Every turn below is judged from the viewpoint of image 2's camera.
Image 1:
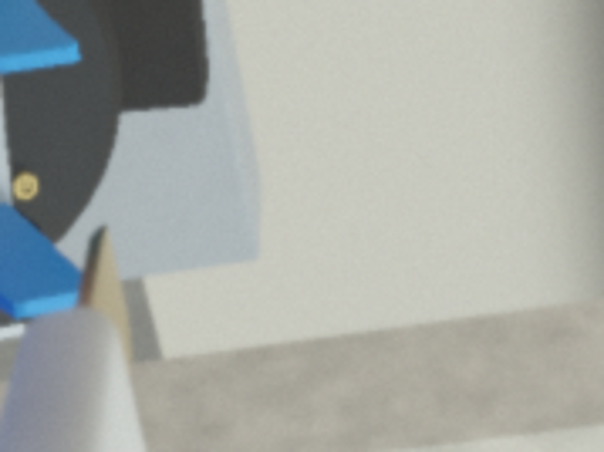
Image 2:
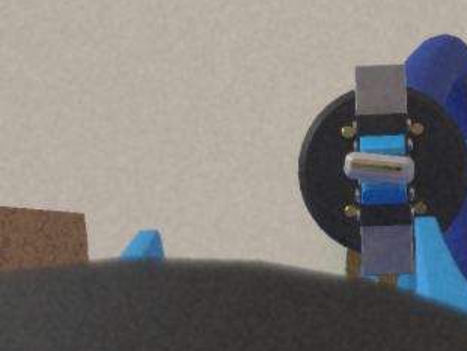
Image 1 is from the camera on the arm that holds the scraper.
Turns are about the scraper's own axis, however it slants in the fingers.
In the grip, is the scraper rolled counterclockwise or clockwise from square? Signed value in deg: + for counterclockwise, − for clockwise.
-8
